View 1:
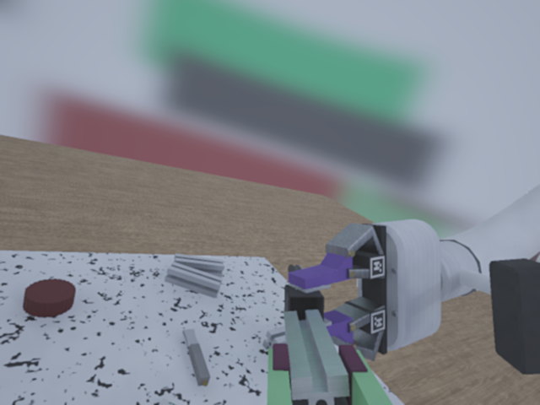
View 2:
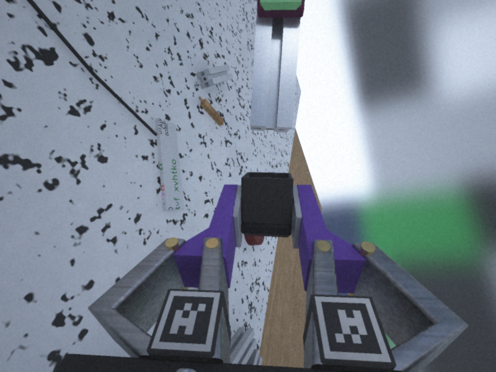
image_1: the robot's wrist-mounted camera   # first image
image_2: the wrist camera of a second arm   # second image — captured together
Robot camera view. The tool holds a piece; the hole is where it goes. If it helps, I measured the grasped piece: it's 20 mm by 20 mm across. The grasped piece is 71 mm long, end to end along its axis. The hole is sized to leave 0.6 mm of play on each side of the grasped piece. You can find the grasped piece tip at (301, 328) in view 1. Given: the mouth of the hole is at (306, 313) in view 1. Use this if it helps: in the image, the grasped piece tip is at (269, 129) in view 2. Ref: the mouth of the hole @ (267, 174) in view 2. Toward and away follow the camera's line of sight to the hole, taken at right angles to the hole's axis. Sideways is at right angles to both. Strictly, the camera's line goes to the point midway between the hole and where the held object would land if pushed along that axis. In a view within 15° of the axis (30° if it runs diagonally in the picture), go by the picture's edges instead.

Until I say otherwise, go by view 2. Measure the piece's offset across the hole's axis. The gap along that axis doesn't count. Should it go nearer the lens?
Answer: Yes
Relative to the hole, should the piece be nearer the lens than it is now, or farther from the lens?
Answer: Nearer
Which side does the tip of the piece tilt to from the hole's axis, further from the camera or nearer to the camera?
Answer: Nearer
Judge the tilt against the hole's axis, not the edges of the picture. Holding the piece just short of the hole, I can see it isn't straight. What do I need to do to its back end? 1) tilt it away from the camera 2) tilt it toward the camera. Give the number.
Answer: 2
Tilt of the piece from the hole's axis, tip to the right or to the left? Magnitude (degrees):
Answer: 2° left
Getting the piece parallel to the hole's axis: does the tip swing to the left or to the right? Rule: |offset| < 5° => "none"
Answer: none
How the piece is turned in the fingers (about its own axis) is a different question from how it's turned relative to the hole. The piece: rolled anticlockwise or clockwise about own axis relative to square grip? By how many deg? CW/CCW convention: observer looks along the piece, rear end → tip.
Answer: 5° anticlockwise
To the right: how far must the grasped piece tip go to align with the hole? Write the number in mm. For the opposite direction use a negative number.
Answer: -0.5
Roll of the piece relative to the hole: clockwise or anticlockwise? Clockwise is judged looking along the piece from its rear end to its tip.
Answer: Anticlockwise
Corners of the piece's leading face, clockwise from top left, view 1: (283, 311), (317, 309), (320, 344), (285, 346)
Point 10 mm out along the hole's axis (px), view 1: (309, 319)
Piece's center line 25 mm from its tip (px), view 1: (306, 347)
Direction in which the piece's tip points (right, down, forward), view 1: [0.01, 0.03, 1.00]
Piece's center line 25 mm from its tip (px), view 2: (273, 78)
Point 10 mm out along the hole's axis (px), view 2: (268, 154)
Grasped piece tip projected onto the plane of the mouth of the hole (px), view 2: (268, 173)
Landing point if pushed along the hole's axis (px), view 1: (296, 313)
